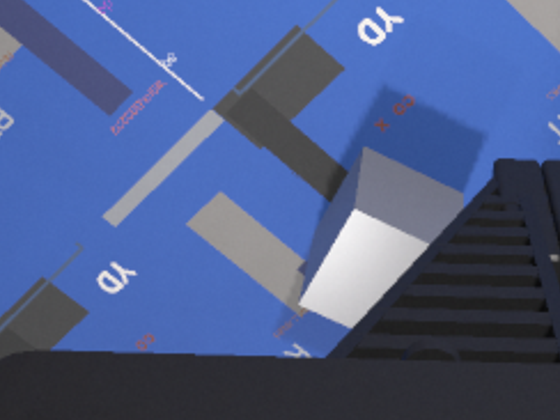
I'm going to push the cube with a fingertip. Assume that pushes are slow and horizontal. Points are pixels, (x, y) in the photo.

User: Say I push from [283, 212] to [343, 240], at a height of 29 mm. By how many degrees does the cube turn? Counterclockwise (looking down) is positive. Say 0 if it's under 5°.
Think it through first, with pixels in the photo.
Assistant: In the photo, it goes mostly right.
The center of mass is at [385, 246]. Projected to the push's height, it's at [384, 259].
The push's line passes through the center of mass.
Pushing right, through the center of mass, slides it with almost no turn.
Answer: 0
